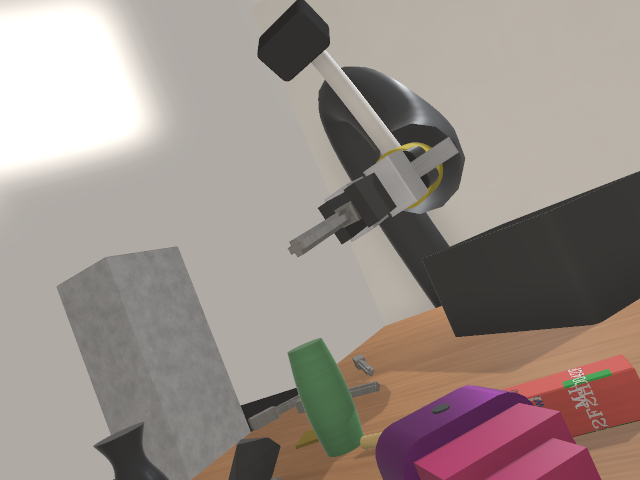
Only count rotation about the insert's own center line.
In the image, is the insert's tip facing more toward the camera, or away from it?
Toward
